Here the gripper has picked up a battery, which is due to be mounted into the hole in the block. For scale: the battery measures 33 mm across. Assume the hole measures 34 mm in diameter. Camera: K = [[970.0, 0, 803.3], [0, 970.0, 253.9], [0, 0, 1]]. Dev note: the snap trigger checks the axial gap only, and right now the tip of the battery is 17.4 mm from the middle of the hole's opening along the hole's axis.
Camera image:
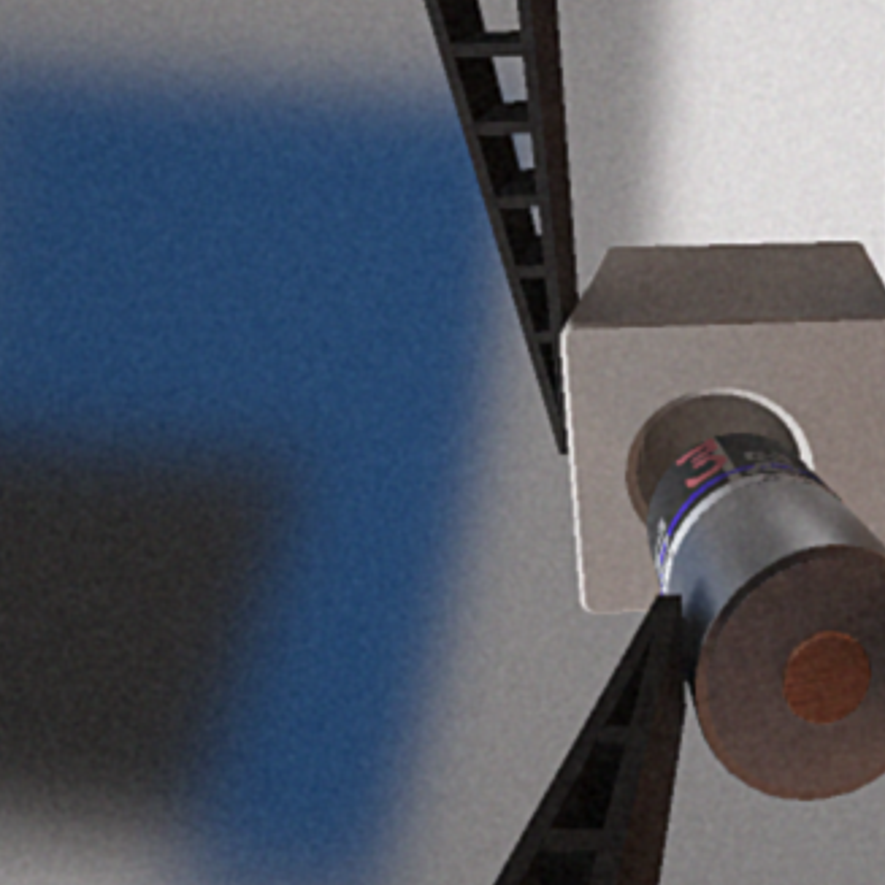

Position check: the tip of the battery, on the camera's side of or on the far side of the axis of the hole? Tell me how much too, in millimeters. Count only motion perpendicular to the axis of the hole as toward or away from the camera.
0.2 mm to the far side
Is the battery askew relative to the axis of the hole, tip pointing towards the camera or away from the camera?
away
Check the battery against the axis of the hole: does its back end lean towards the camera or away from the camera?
towards
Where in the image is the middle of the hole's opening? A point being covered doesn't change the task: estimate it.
(720, 475)
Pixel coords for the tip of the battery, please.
(735, 519)
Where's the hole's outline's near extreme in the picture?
(720, 397)
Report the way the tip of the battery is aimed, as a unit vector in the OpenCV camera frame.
[-0.25, -0.05, 0.97]
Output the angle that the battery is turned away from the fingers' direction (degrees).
18.5
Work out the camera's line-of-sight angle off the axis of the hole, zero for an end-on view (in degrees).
27.3
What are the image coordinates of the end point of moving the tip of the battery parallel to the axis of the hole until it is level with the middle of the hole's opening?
(735, 476)
